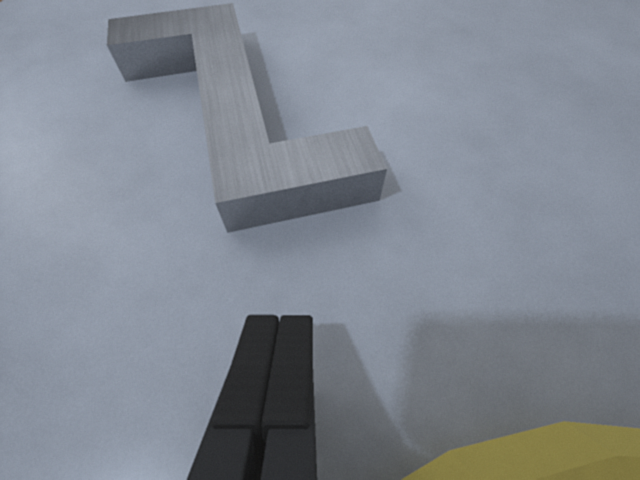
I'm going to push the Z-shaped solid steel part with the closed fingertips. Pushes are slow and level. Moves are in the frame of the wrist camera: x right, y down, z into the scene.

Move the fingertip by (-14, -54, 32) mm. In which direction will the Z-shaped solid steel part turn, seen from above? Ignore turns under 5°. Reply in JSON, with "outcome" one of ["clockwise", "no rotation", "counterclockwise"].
{"outcome": "no rotation"}
